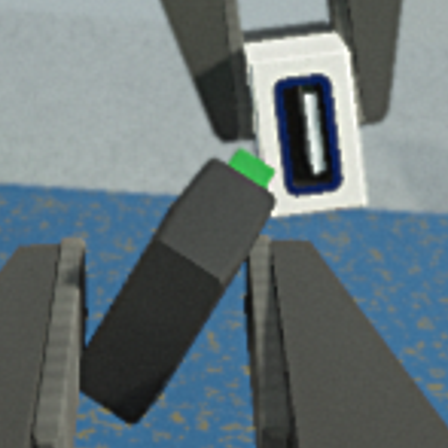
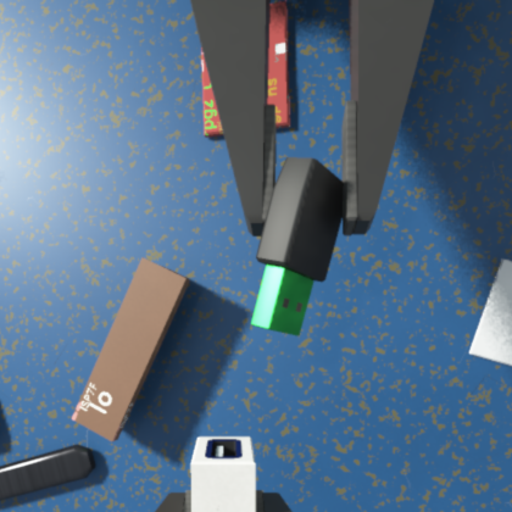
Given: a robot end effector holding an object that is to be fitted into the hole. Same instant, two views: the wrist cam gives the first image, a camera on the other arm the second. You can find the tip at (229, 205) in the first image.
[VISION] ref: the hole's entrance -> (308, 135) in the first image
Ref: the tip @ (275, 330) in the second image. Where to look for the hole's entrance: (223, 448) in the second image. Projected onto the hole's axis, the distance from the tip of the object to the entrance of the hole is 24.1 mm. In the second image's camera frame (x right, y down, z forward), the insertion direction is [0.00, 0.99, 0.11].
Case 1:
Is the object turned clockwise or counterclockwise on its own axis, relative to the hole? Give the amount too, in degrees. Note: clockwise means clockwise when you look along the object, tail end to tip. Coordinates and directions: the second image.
37 degrees clockwise

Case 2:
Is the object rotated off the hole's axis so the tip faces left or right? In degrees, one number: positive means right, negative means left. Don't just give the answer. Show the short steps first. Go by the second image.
Tip at (275, 330)
30 mm back along its center line: (315, 181)
If it were straight, that would be at (277, 176)
The difference has a component of 38.2 px right
At about 5.16 px/mm, that's 38.2 / 5.16 = 7.4 mm
Its tail end leans asin(7.4 / 30) = 14° that way, so its tip points left
Answer: -14

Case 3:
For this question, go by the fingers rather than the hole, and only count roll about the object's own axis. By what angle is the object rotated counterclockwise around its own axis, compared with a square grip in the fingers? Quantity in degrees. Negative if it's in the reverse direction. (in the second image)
-30

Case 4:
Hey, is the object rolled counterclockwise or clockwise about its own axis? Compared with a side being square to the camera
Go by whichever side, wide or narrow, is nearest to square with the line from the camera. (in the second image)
clockwise
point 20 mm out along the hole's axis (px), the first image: (326, 180)
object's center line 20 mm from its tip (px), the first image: (181, 278)
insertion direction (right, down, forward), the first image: [-0.03, -0.10, 0.99]
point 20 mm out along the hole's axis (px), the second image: (223, 351)
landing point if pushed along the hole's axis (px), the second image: (274, 448)
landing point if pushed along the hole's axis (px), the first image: (222, 146)

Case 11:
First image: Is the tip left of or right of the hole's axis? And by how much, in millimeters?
10.4 mm left

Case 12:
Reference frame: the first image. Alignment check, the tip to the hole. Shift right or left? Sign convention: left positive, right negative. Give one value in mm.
-10.4

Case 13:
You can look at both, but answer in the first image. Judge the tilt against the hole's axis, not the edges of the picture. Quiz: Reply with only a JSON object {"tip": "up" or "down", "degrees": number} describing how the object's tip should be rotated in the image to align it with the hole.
{"tip": "down", "degrees": 2}

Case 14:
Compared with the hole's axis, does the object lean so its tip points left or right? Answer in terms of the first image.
right

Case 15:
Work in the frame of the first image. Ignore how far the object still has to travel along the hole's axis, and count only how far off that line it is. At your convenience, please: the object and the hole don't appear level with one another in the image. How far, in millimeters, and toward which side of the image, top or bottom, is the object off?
Toward the bottom, 1.3 mm

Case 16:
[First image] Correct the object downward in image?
No
